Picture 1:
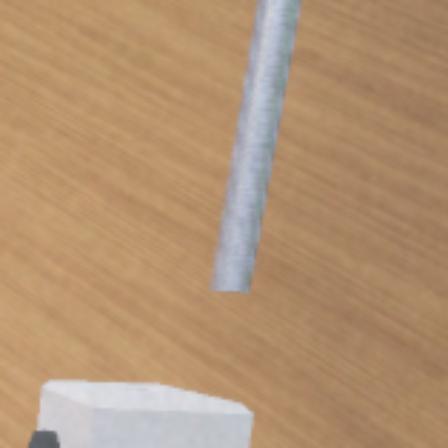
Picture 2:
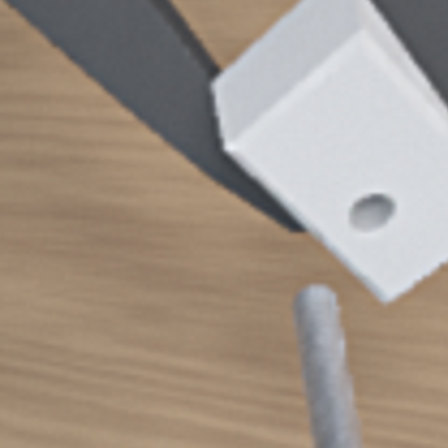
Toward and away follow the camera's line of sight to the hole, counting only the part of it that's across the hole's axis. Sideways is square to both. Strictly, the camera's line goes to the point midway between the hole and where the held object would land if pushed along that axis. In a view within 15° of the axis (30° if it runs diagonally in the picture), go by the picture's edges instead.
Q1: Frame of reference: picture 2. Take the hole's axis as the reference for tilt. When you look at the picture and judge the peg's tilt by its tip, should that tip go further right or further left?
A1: The tip should go further left.

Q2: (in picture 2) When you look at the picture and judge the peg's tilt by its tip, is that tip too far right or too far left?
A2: The tip is too far right.

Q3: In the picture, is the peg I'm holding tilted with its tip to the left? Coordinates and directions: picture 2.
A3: No

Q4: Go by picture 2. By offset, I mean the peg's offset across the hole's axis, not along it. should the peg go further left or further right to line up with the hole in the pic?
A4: further right

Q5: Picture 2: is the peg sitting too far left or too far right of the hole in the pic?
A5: too far left
